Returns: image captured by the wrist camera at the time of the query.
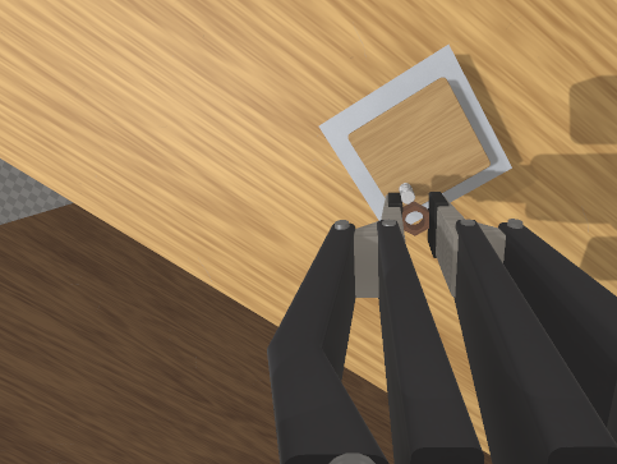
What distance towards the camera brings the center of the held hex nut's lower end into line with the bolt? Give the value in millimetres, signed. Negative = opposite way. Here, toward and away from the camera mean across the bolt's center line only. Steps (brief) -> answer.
Leading end at (413, 215), bolt at (407, 197)
Gap along the axis ≈ 22.2 mm
Pushed straight on, it lands at (409, 201)
Its miss has a component of 4.0 px further from the camera
Scale that way ≈ 1.75 px/mm
Offset = 4.0 / 1.75 = 2.3 mm
So: 2.3
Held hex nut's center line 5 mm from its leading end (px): (414, 219)
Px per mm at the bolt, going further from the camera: 1.8
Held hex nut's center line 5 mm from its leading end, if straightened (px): (414, 219)
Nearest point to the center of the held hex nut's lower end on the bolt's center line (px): (412, 211)
